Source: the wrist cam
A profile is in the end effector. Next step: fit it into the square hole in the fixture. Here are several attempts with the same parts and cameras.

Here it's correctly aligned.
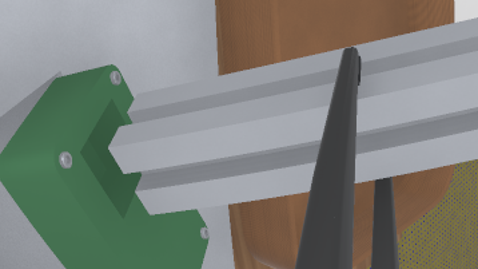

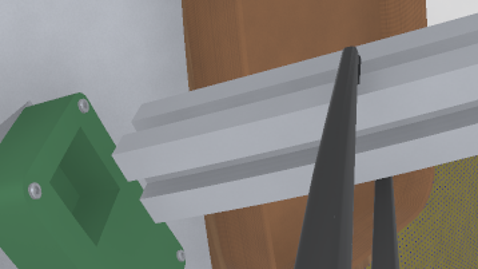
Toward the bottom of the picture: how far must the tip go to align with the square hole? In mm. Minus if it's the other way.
4
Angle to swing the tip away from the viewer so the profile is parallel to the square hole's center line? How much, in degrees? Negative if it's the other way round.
-3
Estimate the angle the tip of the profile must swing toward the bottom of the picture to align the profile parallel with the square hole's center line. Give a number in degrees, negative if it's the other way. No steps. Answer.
0
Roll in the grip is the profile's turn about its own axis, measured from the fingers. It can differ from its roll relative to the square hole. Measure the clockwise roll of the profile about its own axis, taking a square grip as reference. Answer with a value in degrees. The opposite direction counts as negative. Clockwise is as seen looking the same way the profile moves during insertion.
3
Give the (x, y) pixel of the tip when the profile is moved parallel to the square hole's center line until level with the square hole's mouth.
[94, 174]
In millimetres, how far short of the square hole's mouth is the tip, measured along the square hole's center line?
23 mm

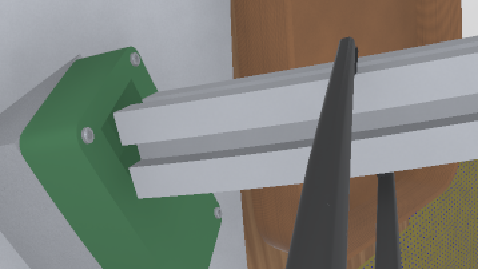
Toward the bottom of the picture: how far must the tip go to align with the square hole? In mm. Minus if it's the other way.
-3
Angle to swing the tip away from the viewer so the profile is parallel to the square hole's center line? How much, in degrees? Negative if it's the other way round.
-3
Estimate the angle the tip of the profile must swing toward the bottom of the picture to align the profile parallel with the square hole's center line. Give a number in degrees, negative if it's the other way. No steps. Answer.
2
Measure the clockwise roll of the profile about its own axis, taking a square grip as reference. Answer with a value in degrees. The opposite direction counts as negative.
22
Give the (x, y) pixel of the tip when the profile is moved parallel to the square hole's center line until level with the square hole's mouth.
[130, 146]
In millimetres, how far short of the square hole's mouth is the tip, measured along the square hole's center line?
7 mm

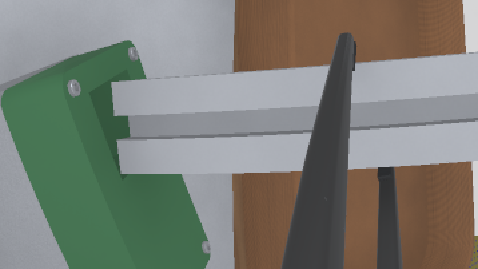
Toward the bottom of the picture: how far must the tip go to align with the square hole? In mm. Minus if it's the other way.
-2
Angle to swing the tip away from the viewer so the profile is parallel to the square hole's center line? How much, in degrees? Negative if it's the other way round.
-4
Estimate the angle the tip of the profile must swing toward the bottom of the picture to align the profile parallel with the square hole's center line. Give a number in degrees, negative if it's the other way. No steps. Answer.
10
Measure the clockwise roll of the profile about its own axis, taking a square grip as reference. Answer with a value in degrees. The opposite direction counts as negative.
32
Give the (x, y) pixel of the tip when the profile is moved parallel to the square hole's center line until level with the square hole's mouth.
[129, 125]
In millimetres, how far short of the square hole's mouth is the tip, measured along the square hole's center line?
4 mm

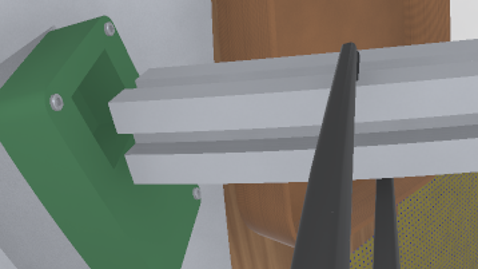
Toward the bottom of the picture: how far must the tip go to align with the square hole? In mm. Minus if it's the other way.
-8
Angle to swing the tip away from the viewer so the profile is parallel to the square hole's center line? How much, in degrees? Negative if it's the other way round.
-2
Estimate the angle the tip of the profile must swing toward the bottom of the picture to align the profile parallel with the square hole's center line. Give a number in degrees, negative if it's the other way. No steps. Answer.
7
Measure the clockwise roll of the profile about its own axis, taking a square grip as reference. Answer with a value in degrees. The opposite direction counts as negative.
12
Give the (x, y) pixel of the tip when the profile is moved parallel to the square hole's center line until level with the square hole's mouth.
[119, 128]
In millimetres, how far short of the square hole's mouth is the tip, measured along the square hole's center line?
9 mm
